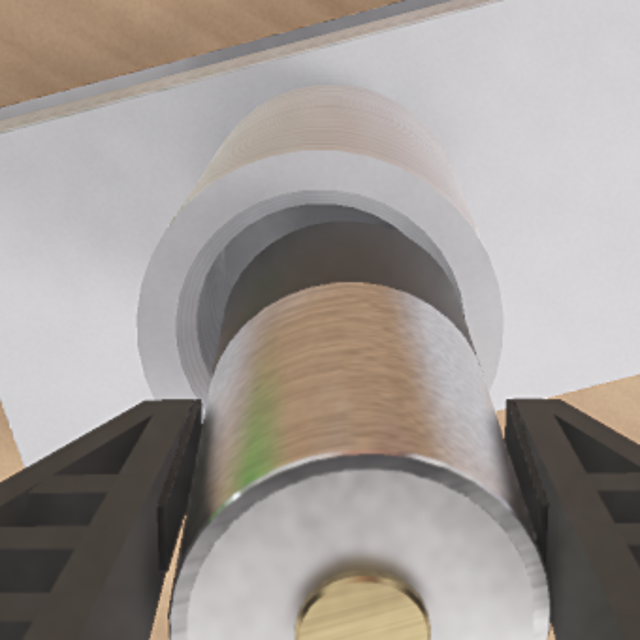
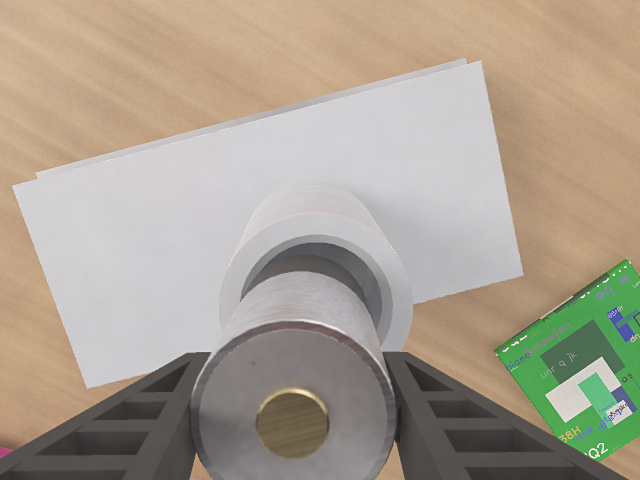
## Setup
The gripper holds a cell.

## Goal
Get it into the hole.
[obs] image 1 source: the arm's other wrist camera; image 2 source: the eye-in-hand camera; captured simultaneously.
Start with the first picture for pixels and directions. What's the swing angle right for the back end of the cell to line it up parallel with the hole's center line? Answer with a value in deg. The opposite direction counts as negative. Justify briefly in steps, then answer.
Leading end at x=343, y=334
50 mm back along its center line: x=362, y=625
If it were straight, that would be at x=334, y=580
The difference has a component of 30.9 px right
At about 14.95 px/mm, that's 30.9 / 14.95 = 2.1 mm
Its back end leans asin(2.1 / 50) = 2° that way, so its leading end points left
So: -2

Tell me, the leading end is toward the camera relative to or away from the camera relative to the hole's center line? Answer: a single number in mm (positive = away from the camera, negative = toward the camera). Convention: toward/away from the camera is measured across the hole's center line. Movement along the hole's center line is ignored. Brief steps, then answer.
The first picture: leading end at x=343, y=334, hole at x=321, y=330
The second picture: leading end at x=304, y=317, hole at x=316, y=309
Let g be the gap along the axis, d the offset away from the first picture's camera, and s the offset to the right in the first picture
s ≈ 2.4 mm
In the first picture it looks 0.2 mm out along the axis: 0.32 g + 0.95 d - 0.03 s = 0.2
In the second picture it looks 1.3 mm out along the axis: 0.31 g - 0.94 d - 0.14 s = 1.3
Solving: g = 3.0 mm, d = -0.7 mm
So: -0.7

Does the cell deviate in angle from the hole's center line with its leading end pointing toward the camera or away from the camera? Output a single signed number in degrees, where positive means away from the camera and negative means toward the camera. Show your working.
Leading end at x=343, y=334
50 mm back along its center line: x=362, y=625
If it were straight, that would be at x=334, y=580
The difference has a component of 45.5 px away from the camera
At about 13.54 px/mm, that's 45.5 / 13.54 = 3.4 mm
Its back end leans asin(3.4 / 50) = 4° that way, so its leading end points toward the camera
So: -4
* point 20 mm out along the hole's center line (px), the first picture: x=314, y=399
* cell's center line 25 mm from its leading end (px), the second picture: x=300, y=356
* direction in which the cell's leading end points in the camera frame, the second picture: [0.00, -0.14, 0.99]
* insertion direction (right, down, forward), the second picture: [-0.04, -0.21, 0.98]
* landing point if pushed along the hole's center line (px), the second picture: x=304, y=312
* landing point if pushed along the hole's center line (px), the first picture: x=343, y=325

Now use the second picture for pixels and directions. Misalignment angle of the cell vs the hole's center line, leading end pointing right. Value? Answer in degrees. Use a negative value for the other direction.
2

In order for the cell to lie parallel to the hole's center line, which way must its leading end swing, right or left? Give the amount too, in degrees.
2° left
